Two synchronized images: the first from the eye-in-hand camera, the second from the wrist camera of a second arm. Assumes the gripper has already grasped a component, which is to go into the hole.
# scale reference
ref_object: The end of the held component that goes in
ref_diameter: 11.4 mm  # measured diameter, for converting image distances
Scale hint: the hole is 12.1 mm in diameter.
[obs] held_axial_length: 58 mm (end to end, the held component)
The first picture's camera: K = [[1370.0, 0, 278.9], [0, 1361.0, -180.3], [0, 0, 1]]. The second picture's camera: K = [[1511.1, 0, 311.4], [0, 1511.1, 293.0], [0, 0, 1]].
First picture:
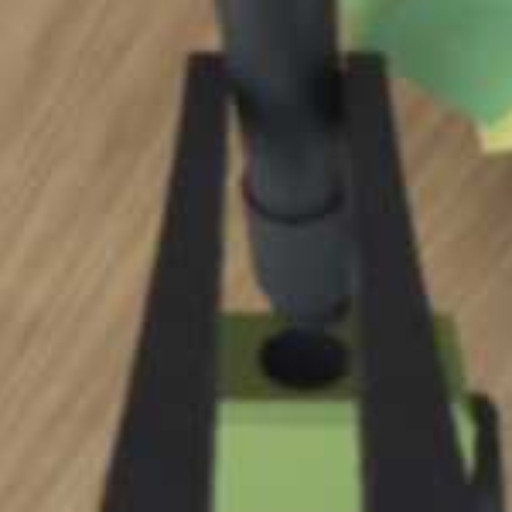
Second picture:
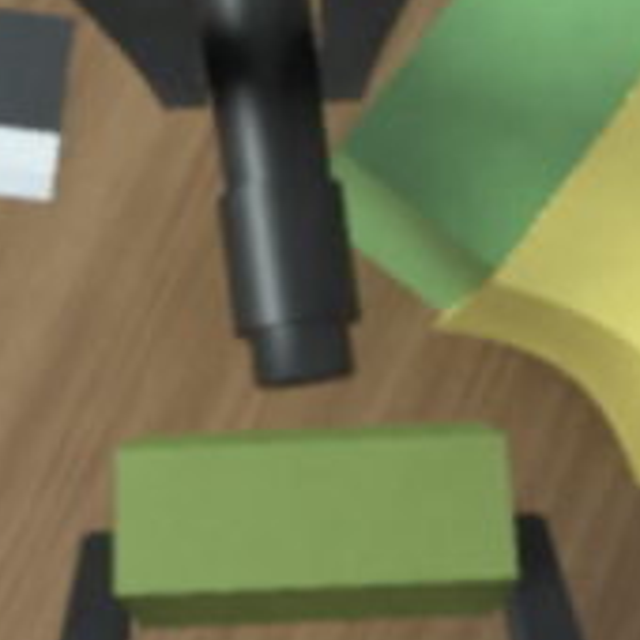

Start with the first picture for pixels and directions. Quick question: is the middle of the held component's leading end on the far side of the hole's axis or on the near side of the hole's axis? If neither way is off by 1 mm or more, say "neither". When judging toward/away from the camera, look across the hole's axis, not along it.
Far side

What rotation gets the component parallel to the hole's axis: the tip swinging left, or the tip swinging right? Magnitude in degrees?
Left, 5 deg

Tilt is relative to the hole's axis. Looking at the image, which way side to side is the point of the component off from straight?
Right

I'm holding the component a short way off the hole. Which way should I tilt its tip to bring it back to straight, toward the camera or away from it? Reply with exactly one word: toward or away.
toward

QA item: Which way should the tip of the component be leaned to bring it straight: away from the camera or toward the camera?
The tip should be leaned 13° toward the camera.

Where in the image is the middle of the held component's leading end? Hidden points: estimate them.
[312, 296]

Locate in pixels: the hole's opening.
[304, 357]

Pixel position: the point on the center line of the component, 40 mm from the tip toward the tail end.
[283, 65]

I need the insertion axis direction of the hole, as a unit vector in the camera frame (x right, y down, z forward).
[0.00, 0.95, 0.31]

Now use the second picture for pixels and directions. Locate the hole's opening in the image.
[298, 450]

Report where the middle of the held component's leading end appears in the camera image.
[305, 382]

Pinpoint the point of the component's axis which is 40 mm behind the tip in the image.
[258, 38]

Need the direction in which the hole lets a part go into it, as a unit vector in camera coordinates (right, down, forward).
[0.04, 0.93, -0.37]

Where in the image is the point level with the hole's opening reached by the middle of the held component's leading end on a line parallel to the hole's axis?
[308, 454]

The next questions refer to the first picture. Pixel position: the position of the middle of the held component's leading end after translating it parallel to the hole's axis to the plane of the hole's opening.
[312, 348]
